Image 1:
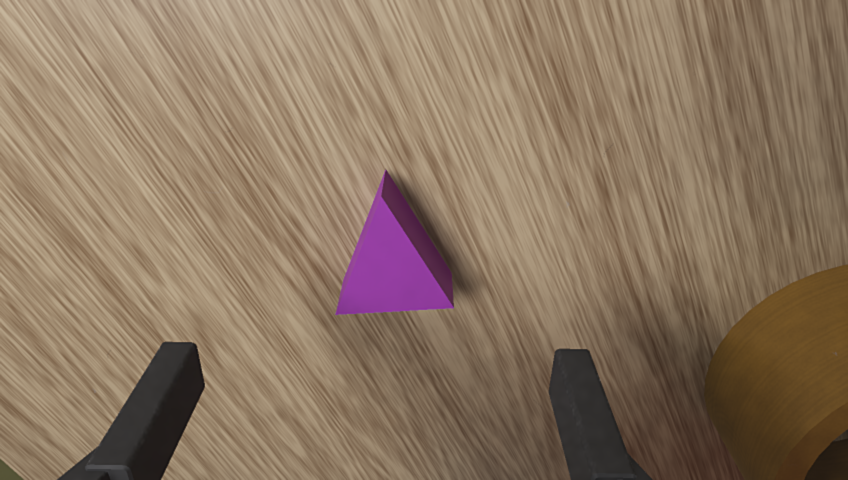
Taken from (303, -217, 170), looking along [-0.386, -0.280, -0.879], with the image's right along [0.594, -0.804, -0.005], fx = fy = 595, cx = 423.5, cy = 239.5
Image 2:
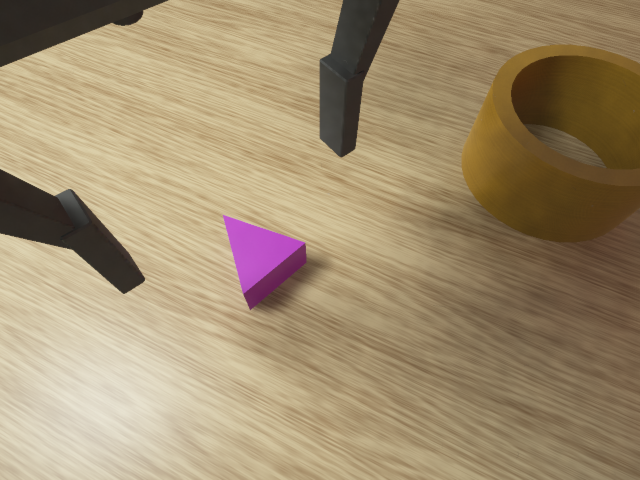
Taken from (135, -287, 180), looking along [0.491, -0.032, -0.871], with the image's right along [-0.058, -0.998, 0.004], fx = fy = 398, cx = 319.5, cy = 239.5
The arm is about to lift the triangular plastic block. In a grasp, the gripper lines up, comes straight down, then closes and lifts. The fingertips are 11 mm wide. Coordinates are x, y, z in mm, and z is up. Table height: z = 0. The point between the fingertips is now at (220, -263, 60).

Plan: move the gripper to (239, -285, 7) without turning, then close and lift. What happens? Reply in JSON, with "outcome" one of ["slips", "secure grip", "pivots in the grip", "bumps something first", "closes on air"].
{"outcome": "secure grip"}

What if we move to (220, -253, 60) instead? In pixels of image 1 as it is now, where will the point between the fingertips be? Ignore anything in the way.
(340, 348)

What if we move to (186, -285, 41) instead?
(374, 430)
